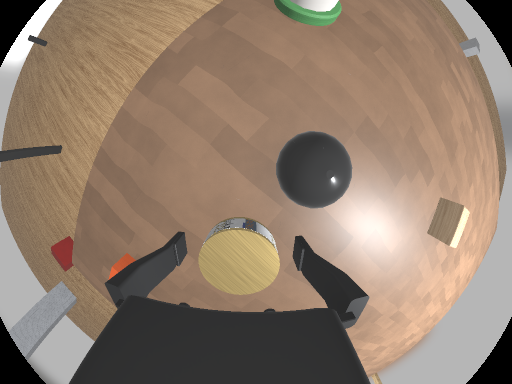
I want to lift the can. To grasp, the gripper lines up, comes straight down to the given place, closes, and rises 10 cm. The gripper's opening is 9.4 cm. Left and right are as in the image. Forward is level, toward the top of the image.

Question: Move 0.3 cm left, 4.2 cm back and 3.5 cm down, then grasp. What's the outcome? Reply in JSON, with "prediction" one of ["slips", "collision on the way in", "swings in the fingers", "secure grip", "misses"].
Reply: {"prediction": "secure grip"}

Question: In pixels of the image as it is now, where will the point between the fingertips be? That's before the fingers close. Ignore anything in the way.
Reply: (239, 262)

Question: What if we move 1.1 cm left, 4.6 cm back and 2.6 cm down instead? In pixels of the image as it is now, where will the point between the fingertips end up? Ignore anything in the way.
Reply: (232, 269)
